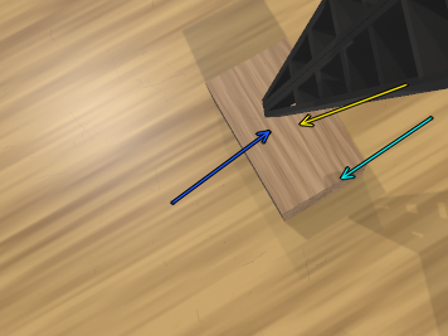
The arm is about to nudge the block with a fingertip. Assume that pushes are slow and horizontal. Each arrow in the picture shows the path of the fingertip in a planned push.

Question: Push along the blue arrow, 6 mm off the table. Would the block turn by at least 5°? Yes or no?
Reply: Yes
